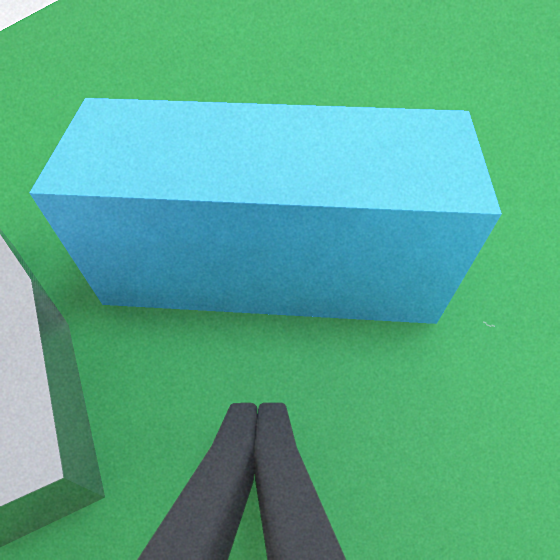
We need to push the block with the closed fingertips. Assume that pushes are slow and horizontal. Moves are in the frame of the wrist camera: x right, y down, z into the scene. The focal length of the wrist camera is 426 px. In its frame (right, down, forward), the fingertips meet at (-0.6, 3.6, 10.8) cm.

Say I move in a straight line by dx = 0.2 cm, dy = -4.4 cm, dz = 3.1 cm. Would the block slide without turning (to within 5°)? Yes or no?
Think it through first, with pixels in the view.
The push goes from (258, 422) to (270, 255).
In the view, it goes mostly up.
The center of mass is at (269, 216). Projected to the push's height, it's at (270, 249).
The push's line passes through the center of mass.
Pushing up, through the center of mass, slides it with almost no turn.
Answer: Yes

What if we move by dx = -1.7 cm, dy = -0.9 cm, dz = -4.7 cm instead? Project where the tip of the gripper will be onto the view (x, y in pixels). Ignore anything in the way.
(118, 472)
